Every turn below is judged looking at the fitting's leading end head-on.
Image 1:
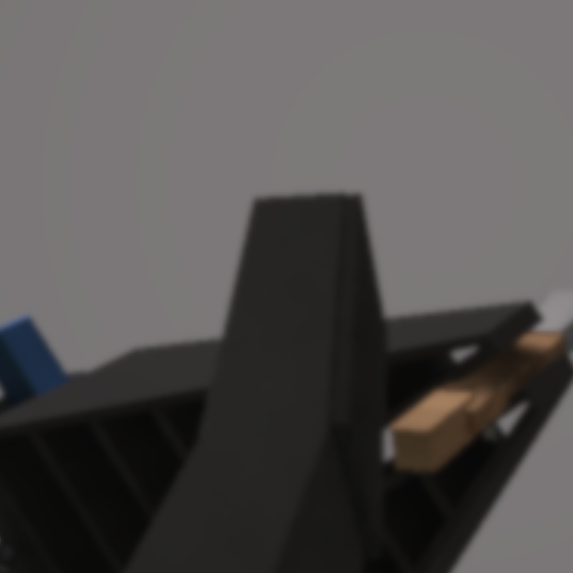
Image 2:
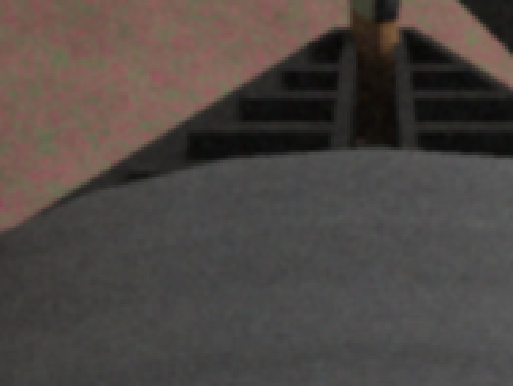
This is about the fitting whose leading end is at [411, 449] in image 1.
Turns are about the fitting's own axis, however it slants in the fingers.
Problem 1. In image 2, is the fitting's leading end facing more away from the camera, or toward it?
Away
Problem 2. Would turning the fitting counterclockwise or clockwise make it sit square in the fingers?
Counterclockwise
